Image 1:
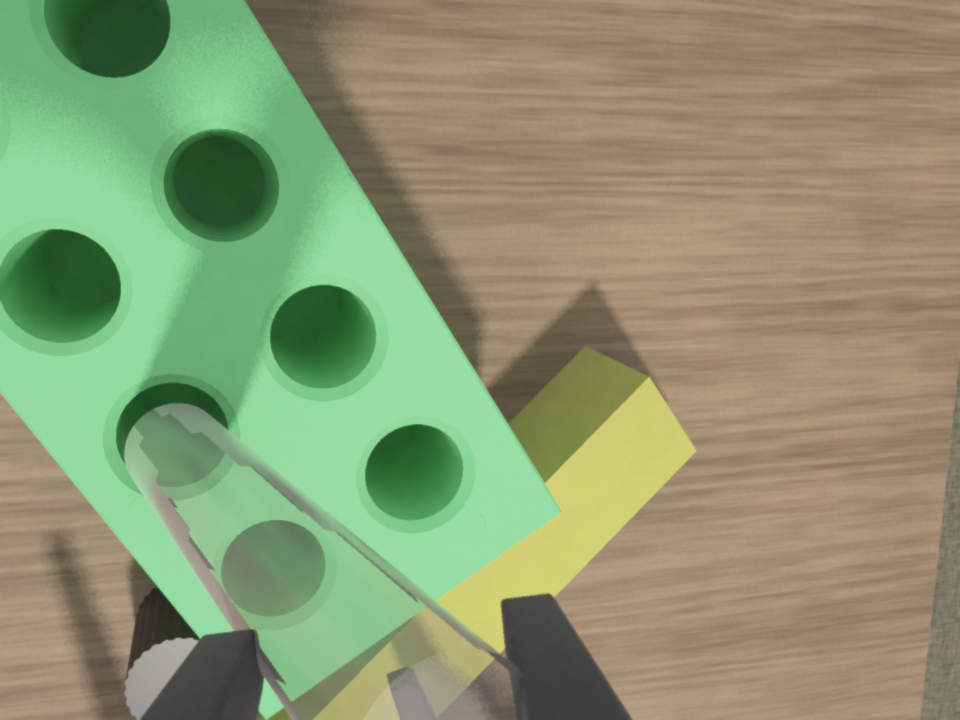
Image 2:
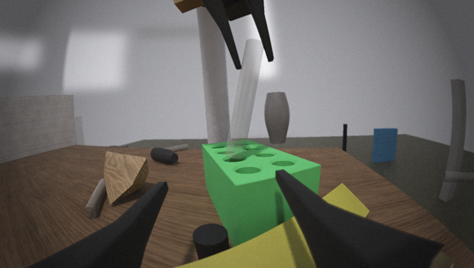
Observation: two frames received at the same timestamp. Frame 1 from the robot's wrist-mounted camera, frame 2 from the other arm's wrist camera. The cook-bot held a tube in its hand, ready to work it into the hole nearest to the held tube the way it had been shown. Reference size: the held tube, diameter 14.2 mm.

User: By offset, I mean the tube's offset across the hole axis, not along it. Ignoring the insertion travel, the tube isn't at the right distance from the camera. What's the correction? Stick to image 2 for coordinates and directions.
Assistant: Move it farther from the camera.
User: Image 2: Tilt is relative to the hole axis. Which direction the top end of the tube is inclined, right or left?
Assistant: It is inclined to the right.
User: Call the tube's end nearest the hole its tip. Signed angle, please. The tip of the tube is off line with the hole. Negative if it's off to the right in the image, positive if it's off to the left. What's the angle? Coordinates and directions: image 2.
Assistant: 13.2°
